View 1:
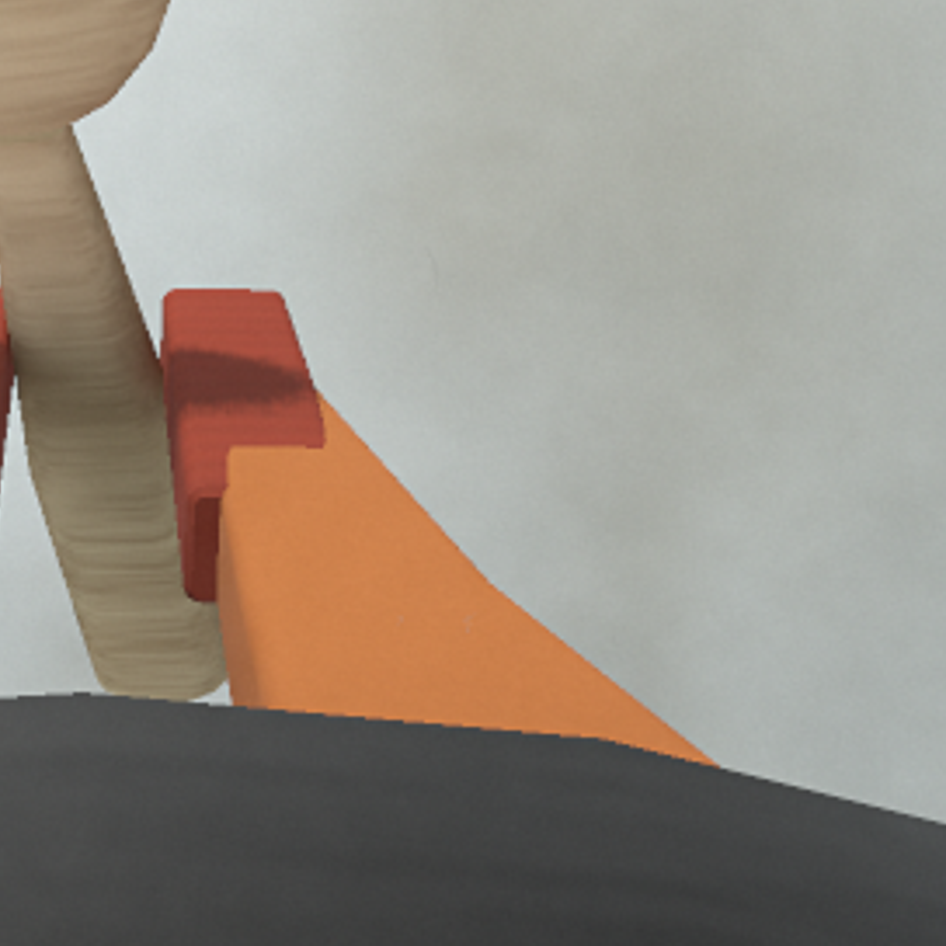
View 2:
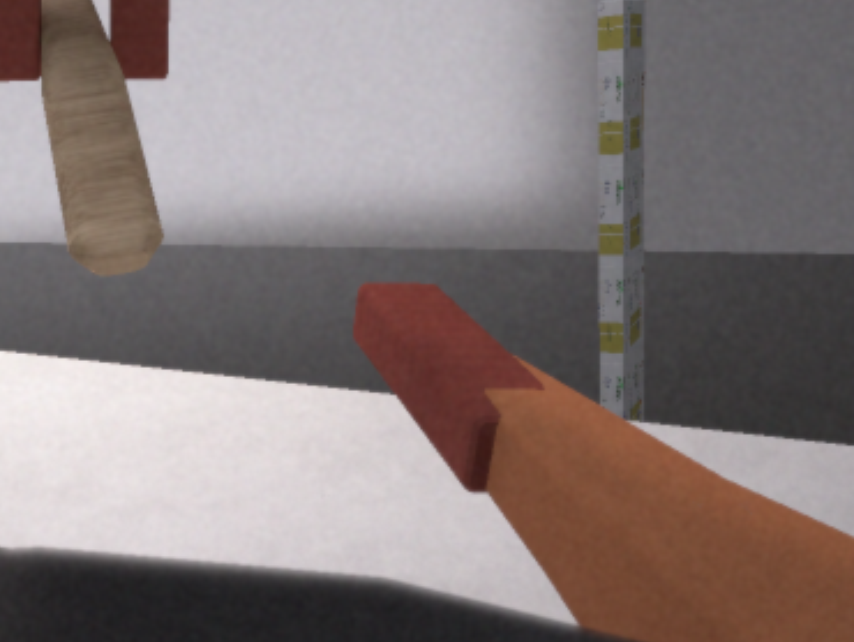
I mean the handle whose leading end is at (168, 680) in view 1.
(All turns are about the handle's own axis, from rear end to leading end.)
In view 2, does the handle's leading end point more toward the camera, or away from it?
toward
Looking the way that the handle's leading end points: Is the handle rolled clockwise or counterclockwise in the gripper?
clockwise
